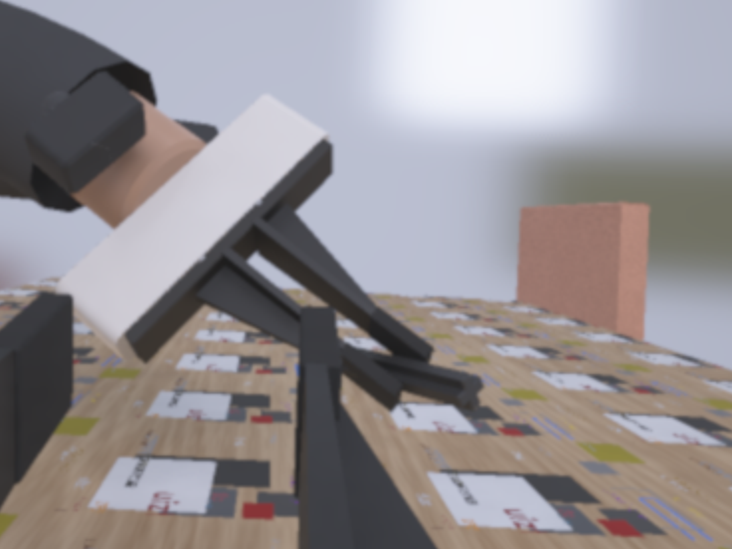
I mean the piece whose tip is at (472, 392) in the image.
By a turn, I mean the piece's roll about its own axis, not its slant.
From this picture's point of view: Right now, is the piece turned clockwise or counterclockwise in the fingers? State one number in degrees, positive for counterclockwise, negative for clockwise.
-15

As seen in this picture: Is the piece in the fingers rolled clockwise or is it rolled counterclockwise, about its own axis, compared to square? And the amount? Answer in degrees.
15° clockwise

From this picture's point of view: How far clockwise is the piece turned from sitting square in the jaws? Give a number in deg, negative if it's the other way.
15
